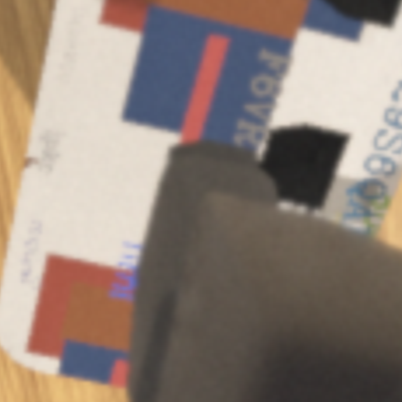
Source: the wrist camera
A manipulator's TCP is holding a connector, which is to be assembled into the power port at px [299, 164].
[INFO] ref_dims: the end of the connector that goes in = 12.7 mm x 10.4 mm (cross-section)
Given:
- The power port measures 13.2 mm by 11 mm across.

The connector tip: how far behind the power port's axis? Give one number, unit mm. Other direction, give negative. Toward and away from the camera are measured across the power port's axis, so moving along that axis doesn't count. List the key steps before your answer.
Tip at (201, 185), power port at (299, 164)
Gap along the axis ≈ 11.7 mm
Pushed straight in, it lands at (203, 138)
Its miss has a component of 31.3 px toward the viewer
Scale that way ≈ 6.26 px/mm
Offset = 31.3 / 6.26 = 5.0 mm
Answer: -5.0
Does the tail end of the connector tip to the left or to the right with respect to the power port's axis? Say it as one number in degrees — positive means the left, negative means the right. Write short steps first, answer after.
Tip at (201, 185)
10 mm back along its center line: (203, 221)
If it were straight, that would be at (199, 233)
The difference has a component of 5.0 px to the right
At about 8.7 px/mm, that's 5.0 / 8.7 = 0.6 mm
Its tail end leans asin(0.6 / 10) = 3° that way, so its tip points to the left
Answer: -3
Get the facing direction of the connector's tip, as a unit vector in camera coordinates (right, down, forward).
[-0.05, -0.34, 0.94]
